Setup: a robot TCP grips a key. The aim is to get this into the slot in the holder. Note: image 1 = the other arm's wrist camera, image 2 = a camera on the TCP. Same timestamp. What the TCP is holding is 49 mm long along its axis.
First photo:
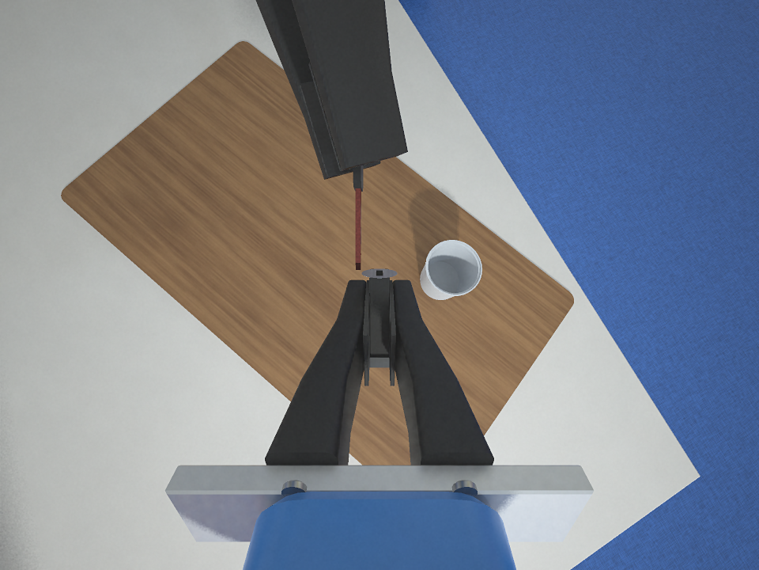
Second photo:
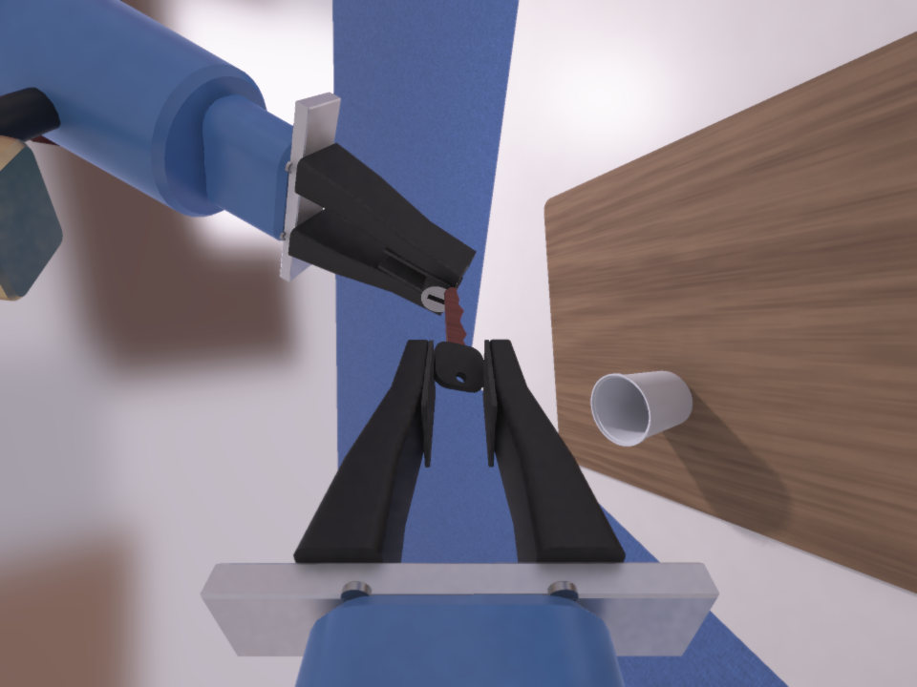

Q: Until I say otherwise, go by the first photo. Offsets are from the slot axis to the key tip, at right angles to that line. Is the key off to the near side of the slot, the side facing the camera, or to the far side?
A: far
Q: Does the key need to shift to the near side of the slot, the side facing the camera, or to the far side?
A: near
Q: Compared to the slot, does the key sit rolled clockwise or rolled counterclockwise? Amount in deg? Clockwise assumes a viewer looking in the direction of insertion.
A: 0 degrees
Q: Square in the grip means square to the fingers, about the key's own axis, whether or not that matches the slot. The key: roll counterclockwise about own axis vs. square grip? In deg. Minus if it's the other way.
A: -22
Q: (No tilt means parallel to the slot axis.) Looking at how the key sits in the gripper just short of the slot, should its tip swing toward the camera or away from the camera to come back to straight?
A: Its tip should swing 10° away from the camera.
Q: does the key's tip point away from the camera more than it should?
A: no
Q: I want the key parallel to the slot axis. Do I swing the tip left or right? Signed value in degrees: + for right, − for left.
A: 1
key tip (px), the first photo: [358, 269]
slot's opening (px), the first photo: [379, 273]
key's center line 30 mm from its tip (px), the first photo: [358, 192]
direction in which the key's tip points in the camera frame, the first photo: [-0.01, 0.99, 0.12]
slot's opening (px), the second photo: [437, 299]
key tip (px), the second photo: [453, 289]
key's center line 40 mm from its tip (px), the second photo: [458, 366]
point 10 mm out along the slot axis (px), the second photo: [433, 315]
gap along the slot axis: 0 mm
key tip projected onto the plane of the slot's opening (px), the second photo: [453, 288]
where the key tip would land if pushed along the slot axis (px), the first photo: [358, 270]
